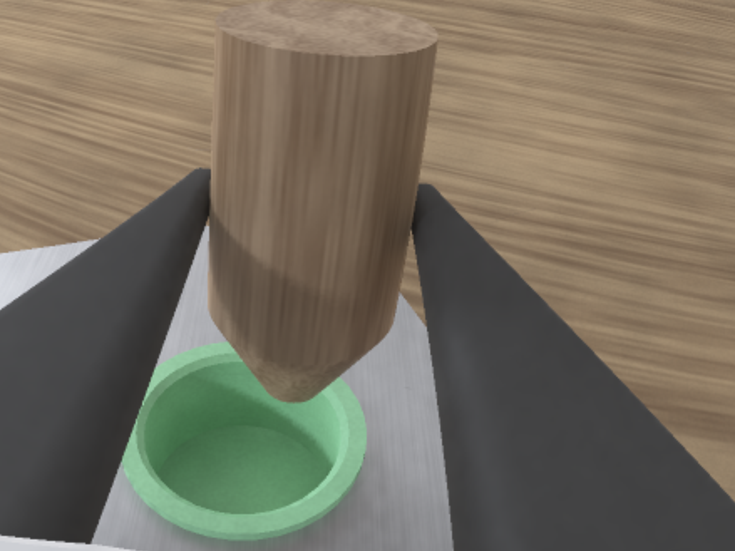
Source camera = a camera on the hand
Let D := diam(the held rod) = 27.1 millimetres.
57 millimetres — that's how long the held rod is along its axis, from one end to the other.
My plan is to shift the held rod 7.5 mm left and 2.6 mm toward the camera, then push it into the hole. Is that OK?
No. Swing the held rod's top 6.9° toward the camera, pivoting on its bottom. Then make that move, and guide it straight in.
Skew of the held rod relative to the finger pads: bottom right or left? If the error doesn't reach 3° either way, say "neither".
neither
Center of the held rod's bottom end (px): [292, 383]
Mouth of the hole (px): [242, 427]
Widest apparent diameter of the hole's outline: 198 px
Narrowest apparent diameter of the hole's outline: 152 px
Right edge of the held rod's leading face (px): [320, 384]
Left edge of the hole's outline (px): [144, 420]
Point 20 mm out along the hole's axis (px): [243, 347]
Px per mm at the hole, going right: 6.2
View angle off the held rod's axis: 47.0°
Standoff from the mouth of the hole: 9.1 mm
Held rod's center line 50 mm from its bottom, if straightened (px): [312, 98]
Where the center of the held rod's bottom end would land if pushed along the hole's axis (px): [289, 417]
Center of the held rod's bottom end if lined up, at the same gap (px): [243, 394]
